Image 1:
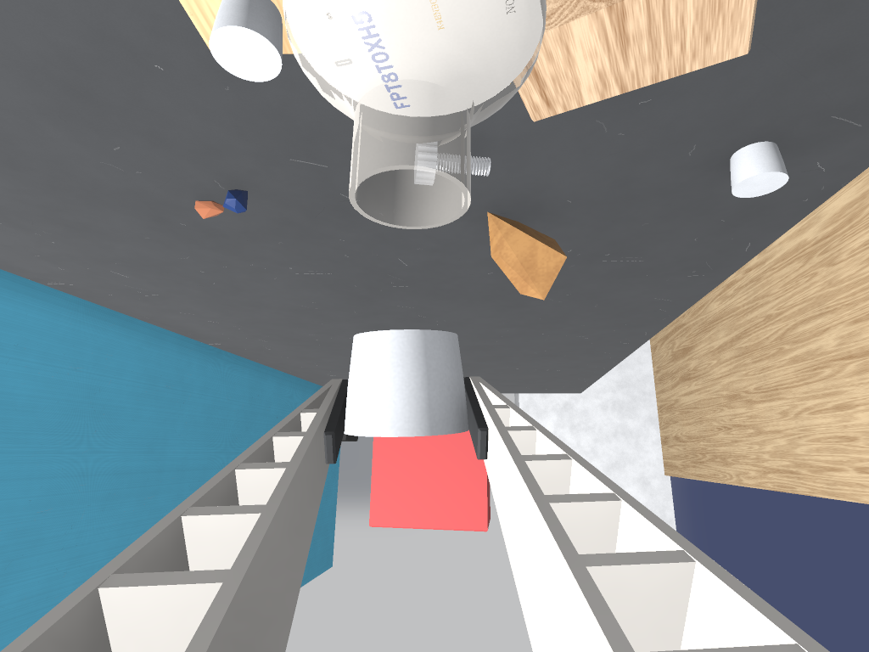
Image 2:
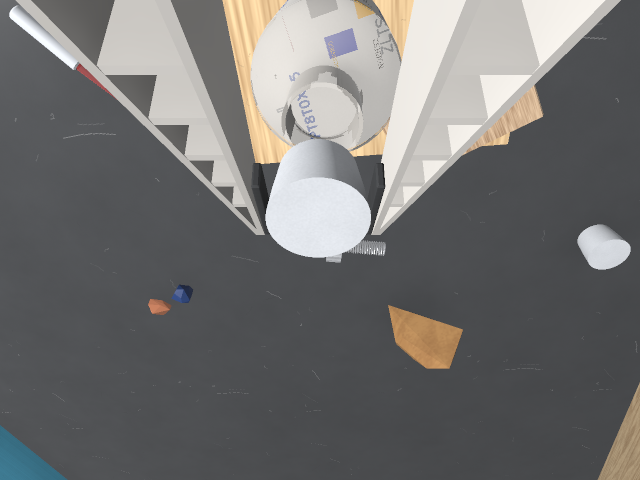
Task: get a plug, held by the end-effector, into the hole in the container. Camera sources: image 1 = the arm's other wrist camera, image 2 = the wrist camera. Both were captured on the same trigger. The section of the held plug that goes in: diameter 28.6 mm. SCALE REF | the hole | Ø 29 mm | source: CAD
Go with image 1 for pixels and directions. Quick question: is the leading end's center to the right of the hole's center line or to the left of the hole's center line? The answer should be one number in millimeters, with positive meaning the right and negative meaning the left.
+0.1

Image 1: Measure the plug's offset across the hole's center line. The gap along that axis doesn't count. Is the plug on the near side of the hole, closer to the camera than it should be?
No

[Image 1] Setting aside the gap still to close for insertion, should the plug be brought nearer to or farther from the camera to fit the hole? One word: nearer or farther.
nearer

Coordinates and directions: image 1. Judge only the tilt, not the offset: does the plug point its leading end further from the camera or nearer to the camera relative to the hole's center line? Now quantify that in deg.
nearer, 7°

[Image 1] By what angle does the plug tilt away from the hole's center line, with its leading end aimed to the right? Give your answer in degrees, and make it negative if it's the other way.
-3

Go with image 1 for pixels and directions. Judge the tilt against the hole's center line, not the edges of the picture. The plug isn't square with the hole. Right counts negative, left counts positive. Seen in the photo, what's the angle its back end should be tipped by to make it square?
3°
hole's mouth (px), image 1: [410, 201]
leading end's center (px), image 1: [405, 336]
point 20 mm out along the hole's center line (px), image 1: [407, 271]
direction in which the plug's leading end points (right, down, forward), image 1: [-0.02, -0.99, 0.14]
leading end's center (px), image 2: [318, 174]
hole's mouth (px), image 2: [322, 124]
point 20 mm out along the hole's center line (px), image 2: [320, 145]
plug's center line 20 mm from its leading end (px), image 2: [318, 213]
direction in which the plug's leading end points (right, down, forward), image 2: [0.00, -0.70, 0.72]
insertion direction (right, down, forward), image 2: [0.04, -0.60, 0.80]
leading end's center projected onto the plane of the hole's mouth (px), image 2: [322, 131]
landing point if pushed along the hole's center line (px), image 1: [410, 206]
